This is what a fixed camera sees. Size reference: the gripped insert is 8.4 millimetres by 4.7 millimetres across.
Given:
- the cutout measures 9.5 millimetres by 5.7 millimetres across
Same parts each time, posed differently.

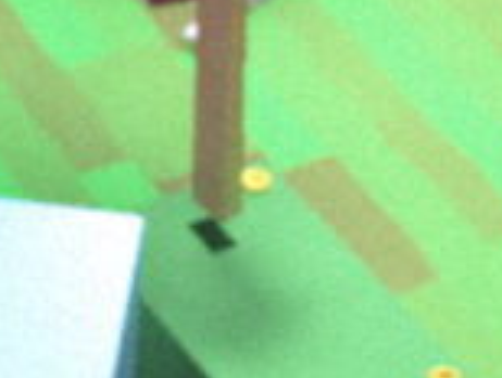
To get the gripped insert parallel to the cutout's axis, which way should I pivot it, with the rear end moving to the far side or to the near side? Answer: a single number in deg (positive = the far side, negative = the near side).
2
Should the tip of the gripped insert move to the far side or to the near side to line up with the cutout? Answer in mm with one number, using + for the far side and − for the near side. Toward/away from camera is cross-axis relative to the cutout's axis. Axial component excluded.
2
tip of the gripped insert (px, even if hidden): (217, 208)
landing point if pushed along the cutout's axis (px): (214, 243)

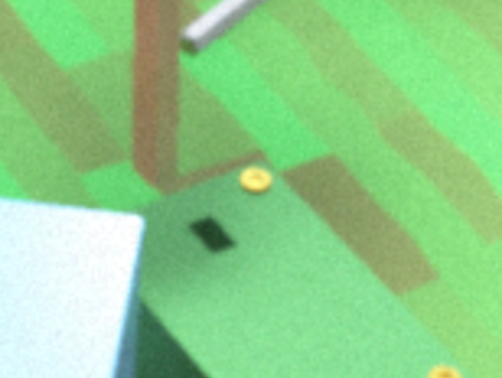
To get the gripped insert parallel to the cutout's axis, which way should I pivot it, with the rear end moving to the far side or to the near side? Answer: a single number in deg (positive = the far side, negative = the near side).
-8
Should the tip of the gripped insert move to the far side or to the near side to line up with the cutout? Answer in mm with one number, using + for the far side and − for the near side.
-2
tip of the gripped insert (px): (154, 178)
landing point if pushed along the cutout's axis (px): (151, 223)

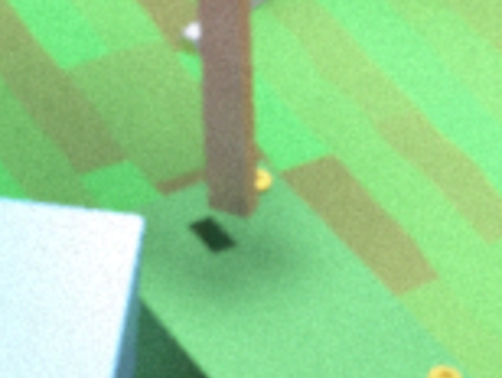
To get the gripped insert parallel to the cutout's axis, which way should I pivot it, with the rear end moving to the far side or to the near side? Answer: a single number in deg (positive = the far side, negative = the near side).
-5
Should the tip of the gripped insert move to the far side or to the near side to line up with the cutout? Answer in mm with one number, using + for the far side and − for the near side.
-2
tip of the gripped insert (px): (233, 209)
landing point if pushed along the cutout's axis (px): (231, 227)

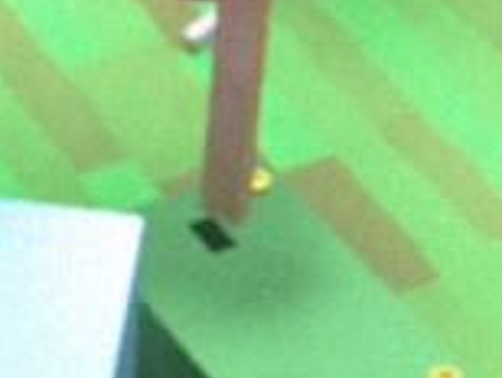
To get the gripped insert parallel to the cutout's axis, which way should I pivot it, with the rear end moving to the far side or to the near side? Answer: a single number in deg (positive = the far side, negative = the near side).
-2
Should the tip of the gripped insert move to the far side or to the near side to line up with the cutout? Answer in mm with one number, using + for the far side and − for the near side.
-1
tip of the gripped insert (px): (224, 214)
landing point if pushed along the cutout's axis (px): (223, 231)

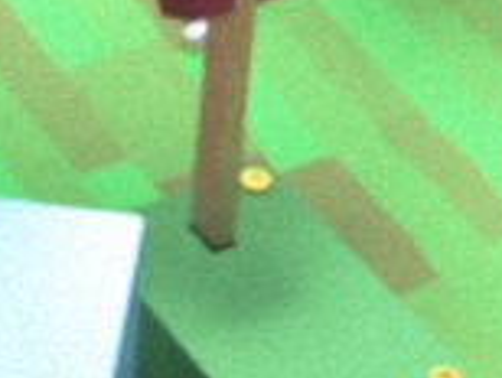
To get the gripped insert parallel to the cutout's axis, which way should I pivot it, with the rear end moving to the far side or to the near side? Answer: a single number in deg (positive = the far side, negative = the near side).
0
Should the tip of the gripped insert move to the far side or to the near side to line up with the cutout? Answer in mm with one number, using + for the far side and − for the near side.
0
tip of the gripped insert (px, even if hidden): (212, 231)
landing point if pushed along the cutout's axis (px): (212, 234)

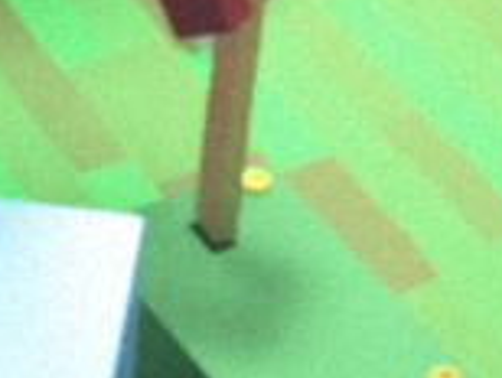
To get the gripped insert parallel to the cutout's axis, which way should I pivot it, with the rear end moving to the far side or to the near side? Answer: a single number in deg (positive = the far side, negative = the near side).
2
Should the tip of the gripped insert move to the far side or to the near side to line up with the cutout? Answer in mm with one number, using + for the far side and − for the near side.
0
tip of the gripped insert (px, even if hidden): (214, 228)
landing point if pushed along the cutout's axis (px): (214, 234)

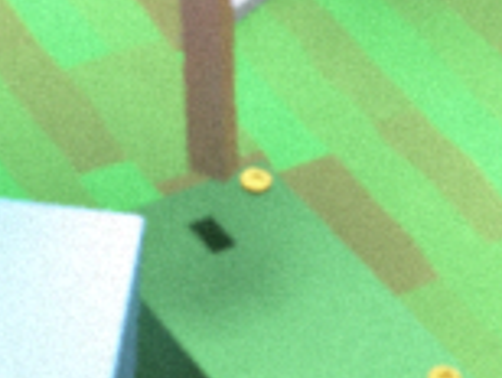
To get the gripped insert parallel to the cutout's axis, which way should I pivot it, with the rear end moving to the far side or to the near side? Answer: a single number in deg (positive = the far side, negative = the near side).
1
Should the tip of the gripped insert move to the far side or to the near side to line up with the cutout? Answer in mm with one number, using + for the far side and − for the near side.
-5
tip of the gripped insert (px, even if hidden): (213, 171)
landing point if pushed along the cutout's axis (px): (209, 218)
